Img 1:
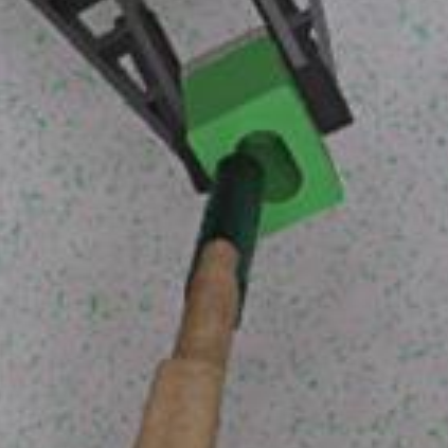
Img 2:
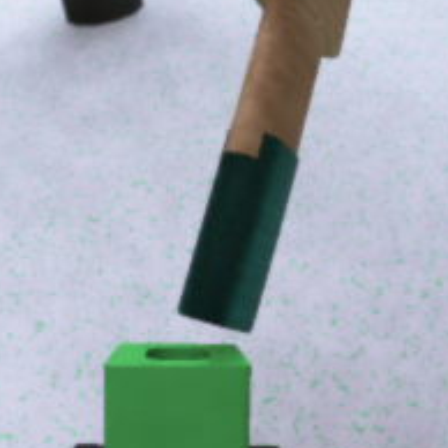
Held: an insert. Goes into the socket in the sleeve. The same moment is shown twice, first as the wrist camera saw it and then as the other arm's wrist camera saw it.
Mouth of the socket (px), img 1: (268, 167)
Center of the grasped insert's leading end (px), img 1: (239, 185)
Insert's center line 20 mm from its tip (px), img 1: (215, 295)
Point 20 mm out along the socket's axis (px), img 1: (290, 251)
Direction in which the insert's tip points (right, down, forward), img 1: [0.26, -0.70, 0.67]
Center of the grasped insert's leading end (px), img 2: (214, 324)
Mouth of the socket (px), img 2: (177, 353)
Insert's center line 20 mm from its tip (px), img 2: (262, 155)
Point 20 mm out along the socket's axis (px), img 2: (178, 178)
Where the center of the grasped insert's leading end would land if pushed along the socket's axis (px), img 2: (214, 355)
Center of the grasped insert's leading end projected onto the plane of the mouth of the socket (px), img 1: (236, 172)
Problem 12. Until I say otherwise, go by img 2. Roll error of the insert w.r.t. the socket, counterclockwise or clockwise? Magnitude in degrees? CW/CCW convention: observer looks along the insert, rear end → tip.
31° clockwise
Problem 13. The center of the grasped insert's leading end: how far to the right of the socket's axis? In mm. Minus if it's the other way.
4.2
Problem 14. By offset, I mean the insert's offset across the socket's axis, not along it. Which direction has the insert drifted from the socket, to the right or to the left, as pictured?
It has drifted to the right.
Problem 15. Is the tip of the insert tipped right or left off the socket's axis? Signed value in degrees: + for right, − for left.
-16
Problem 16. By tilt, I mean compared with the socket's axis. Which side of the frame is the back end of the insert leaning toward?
Right
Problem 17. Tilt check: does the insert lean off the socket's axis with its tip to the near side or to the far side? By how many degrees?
3° to the near side
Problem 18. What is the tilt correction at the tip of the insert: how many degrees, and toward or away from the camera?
3° away from the camera
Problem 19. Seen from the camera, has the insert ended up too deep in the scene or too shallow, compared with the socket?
Too shallow
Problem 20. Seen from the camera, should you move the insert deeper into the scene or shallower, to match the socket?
Deeper
